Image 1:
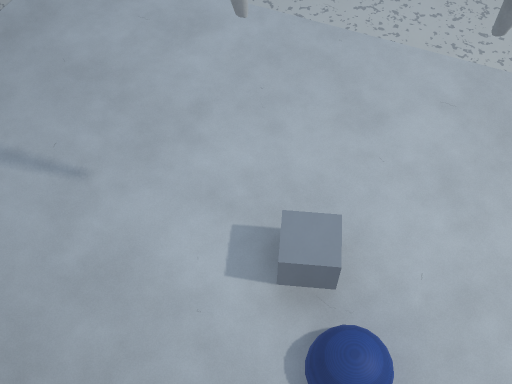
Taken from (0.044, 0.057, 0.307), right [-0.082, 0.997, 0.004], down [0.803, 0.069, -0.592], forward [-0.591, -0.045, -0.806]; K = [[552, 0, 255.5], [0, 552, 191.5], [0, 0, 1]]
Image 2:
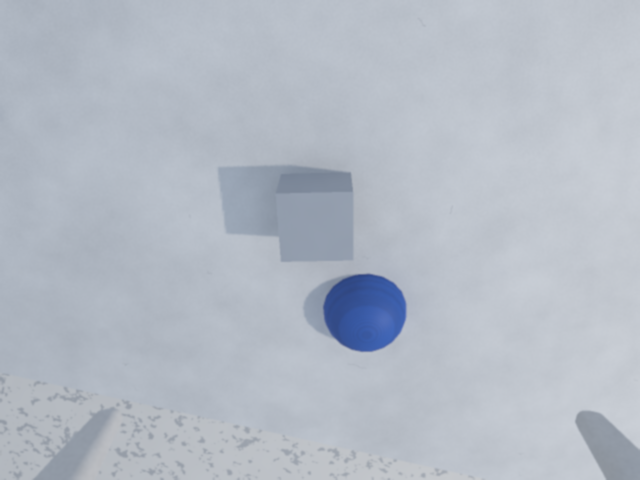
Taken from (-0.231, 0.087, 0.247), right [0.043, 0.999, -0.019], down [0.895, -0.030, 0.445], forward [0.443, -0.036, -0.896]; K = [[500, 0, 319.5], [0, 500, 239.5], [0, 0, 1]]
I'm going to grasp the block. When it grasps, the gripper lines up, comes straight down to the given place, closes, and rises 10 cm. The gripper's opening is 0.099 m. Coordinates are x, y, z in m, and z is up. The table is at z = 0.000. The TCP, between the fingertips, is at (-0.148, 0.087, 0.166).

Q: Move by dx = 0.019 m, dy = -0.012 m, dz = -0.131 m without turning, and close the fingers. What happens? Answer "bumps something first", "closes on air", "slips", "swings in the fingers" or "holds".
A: closes on air

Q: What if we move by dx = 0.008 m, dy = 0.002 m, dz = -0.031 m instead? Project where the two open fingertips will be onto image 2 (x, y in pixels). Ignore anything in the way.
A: (176, 354) and (529, 355)

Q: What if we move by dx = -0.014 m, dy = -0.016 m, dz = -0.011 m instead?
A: (56, 335) and (492, 336)
